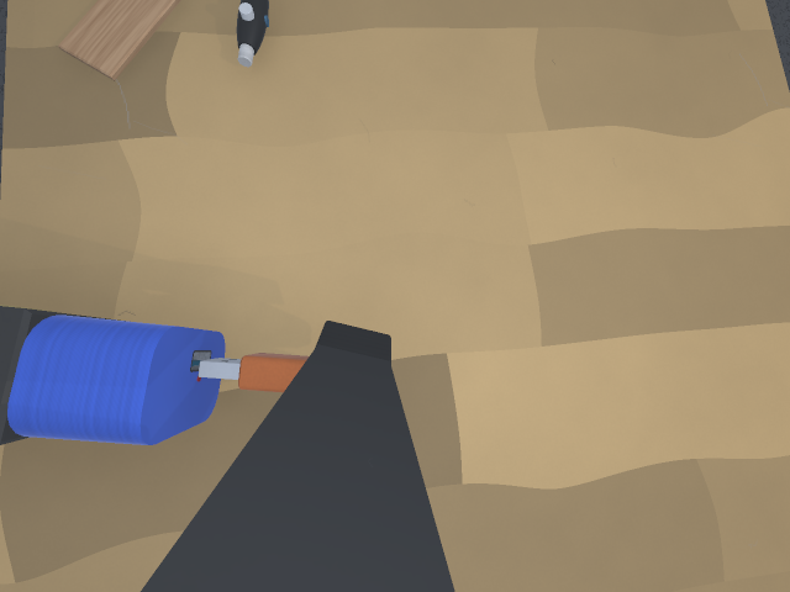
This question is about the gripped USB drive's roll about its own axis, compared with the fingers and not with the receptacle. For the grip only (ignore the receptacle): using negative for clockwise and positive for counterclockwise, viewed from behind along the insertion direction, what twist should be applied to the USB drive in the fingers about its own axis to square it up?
25.1°
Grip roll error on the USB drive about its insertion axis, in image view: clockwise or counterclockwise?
clockwise
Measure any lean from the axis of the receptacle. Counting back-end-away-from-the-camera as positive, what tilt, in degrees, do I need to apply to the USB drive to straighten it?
5.2 degrees
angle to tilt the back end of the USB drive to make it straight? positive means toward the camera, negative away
-5.2°
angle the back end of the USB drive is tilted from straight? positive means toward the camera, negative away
+5.2°
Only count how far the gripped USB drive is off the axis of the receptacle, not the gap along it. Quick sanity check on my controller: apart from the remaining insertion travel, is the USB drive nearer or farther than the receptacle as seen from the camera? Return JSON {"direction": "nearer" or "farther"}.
{"direction": "nearer"}
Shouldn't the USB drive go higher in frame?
Yes
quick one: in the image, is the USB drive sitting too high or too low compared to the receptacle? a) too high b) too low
b
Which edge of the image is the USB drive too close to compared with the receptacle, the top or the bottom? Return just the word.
bottom
